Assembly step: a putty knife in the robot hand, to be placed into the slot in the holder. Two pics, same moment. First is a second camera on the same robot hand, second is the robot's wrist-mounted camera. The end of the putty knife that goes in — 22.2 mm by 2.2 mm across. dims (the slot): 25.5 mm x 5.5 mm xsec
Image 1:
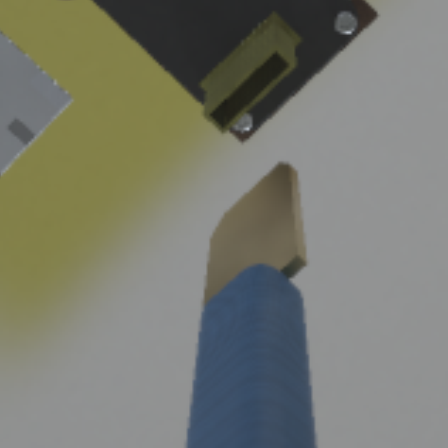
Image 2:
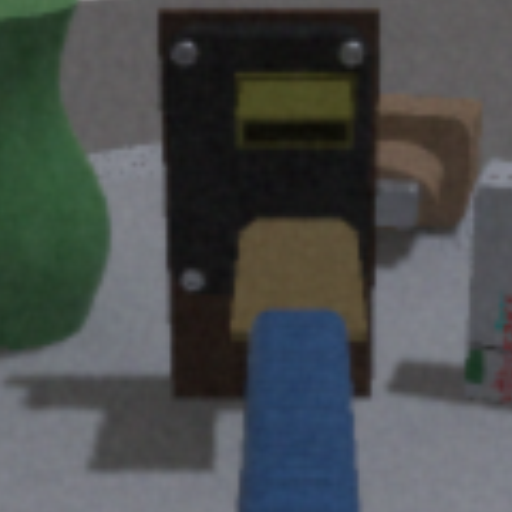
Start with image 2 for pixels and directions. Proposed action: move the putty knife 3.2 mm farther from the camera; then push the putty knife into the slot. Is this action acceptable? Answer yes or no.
Yes. It's already straight, so go ahead.
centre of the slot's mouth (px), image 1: (249, 90)
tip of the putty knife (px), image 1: (253, 189)
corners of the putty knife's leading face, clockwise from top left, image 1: (224, 213), (280, 161), (283, 165), (227, 217)
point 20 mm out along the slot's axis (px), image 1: (248, 111)
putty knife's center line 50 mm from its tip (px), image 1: (252, 307)
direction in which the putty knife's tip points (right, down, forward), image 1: [0.00, -0.26, 0.97]
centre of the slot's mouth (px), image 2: (294, 132)
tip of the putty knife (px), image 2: (298, 221)
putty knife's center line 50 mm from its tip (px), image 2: (298, 338)
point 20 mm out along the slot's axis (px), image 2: (294, 160)
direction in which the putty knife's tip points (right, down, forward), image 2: [0.00, -0.37, 0.93]
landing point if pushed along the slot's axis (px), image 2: (298, 119)
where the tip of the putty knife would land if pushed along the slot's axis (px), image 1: (255, 100)
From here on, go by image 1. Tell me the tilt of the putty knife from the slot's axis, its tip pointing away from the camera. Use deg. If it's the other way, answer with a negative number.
0
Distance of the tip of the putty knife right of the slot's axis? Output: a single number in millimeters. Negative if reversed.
+1.7
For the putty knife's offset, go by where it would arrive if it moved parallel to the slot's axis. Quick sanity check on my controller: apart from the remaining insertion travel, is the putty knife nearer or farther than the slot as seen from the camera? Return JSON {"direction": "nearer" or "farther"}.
{"direction": "farther"}
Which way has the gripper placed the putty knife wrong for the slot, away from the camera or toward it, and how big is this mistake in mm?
Away from the camera, 2.9 mm.
